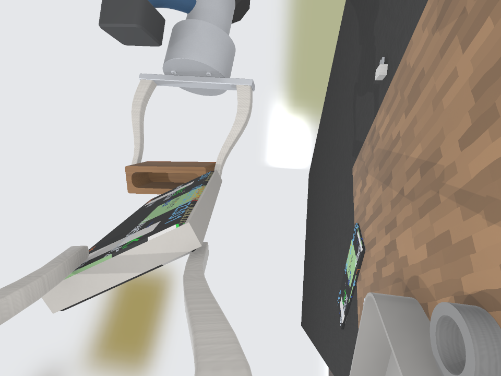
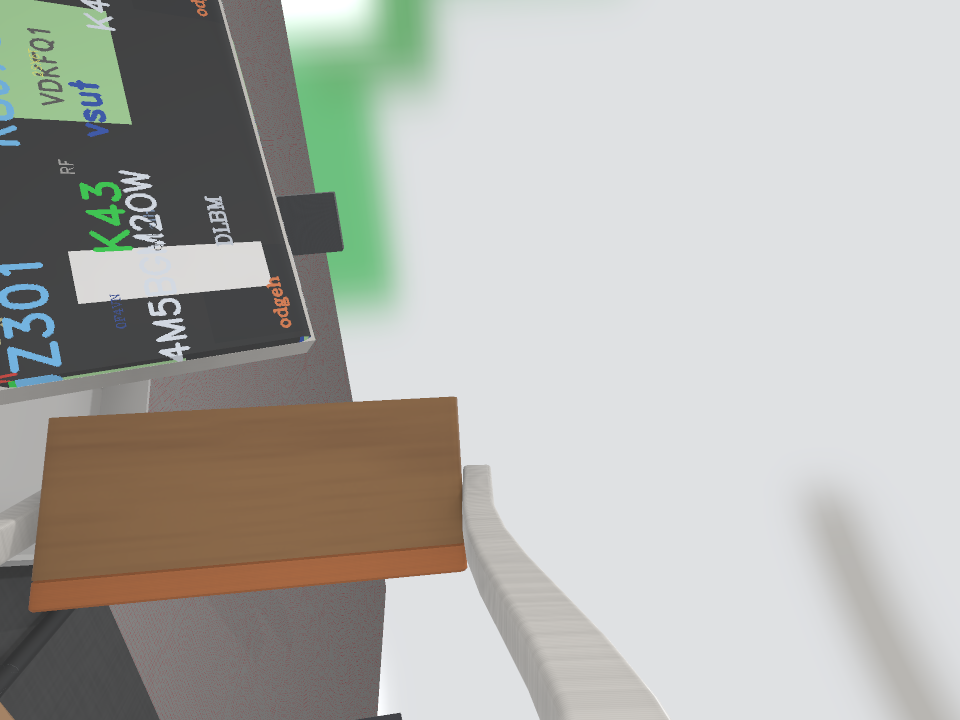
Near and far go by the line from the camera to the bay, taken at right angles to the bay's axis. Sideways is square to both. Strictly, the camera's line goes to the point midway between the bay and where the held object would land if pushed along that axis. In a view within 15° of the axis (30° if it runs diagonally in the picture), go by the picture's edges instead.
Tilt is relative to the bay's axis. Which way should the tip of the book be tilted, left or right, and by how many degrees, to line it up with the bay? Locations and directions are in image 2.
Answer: Left, 14 degrees
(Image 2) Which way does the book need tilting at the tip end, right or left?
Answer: Left
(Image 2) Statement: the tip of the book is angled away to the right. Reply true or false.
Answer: true
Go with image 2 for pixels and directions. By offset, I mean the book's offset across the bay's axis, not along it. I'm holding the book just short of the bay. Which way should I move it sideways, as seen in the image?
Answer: Right.
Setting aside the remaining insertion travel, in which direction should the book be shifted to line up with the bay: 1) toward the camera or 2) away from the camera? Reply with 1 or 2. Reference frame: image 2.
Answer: 1
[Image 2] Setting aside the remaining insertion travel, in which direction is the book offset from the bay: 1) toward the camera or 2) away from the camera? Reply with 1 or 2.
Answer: 2
